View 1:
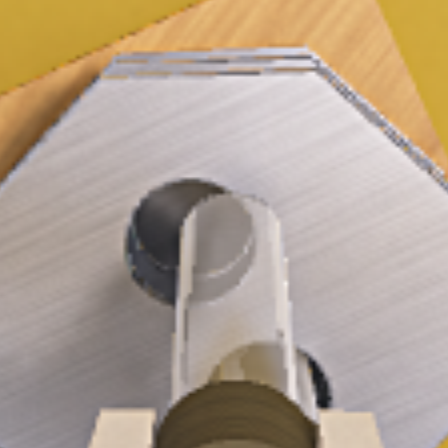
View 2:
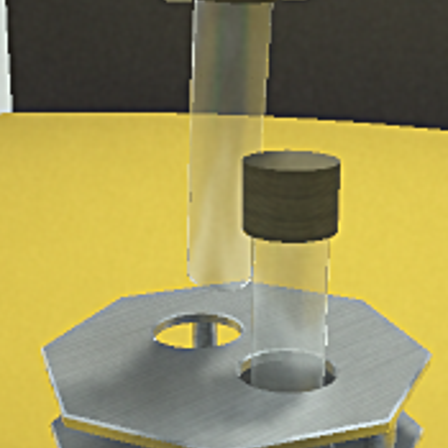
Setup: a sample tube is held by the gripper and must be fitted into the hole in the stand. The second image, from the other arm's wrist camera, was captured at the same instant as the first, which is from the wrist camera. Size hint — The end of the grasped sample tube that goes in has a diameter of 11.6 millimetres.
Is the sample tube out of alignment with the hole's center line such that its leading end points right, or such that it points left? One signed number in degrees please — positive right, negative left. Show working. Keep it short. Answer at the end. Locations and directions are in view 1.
Leading end at [231, 236]
30 mm back along its center line: [233, 353]
If it were straight, that would be at [232, 302]
The difference has a component of 0.8 px right
At about 10.41 px/mm, that's 0.8 / 10.41 = 0.1 mm
Its rear end leans asin(0.1 / 30) = 0° that way
So: 0
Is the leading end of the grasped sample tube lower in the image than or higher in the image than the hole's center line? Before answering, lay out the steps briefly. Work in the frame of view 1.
Leading end at [231, 236], hole at [190, 244]
Gap along the axis ≈ 8.2 mm
Pushed straight in, it lands at [231, 222]
Its miss has a component of 21.9 px up in the image
Scale that way ≈ 8.18 px/mm
Offset = 21.9 / 8.18 = 2.7 mm
So: higher
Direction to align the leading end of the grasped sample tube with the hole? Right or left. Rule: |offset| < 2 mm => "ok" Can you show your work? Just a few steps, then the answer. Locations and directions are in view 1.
Leading end at [231, 236], hole at [190, 244]
Gap along the axis ≈ 8.2 mm
Pushed straight in, it lands at [231, 222]
Its miss has a component of 41.0 px right
Scale that way ≈ 8.44 px/mm
Offset = 41.0 / 8.44 = 4.9 mm
So: left
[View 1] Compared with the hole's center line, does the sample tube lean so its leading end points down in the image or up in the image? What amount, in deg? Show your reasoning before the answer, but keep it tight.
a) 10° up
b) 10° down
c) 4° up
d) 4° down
Leading end at [231, 236]
30 mm back along its center line: [233, 353]
If it were straight, that would be at [232, 302]
The difference has a component of 52.2 px down in the image
At about 9.98 px/mm, that's 52.2 / 9.98 = 5.2 mm
Its rear end leans asin(5.2 / 30) = 10° that way, so its leading end points up in the image
So: a
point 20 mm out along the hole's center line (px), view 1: [186, 284]
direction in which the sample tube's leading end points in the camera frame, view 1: [-0.01, -0.36, 0.93]
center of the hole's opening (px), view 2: [197, 328]
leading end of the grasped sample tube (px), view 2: [219, 276]
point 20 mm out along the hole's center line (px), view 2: [194, 217]
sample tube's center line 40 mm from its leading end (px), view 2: [230, 50]
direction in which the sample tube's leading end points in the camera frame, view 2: [-0.07, 0.76, 0.64]
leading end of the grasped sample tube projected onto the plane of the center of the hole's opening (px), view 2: [220, 319]
